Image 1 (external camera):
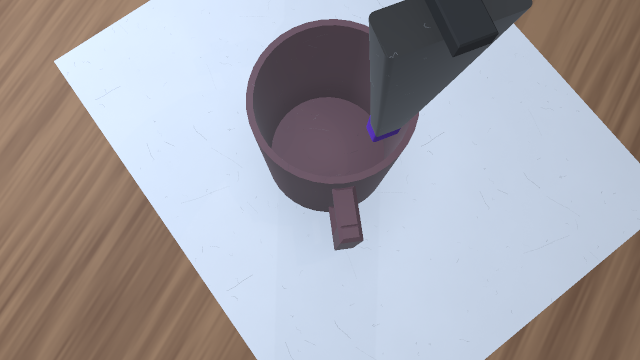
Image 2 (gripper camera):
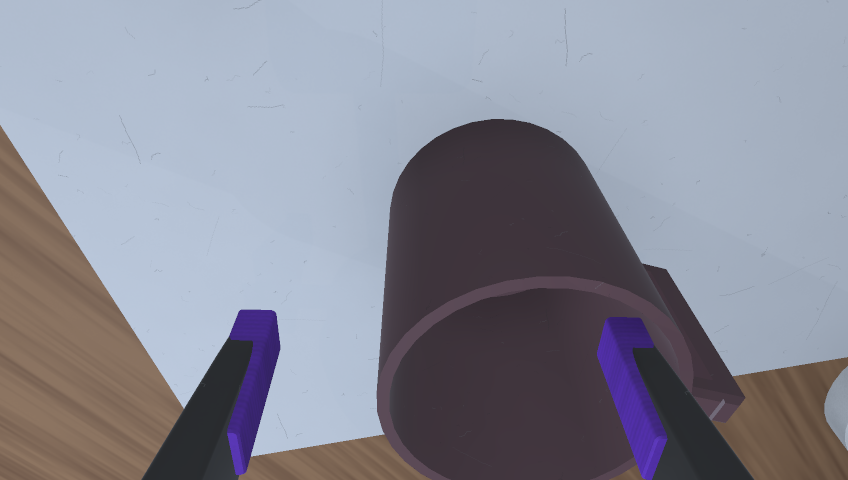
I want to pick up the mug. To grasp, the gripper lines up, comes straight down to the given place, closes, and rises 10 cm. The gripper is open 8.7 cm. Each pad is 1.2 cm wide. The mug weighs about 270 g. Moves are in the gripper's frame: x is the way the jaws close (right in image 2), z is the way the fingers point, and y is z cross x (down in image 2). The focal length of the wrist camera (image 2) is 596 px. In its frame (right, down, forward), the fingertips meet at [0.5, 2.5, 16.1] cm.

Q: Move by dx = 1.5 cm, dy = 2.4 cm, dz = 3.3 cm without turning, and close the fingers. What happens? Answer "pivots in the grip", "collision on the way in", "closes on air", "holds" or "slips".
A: collision on the way in

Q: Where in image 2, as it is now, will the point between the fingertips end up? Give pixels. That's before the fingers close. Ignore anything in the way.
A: [477, 322]
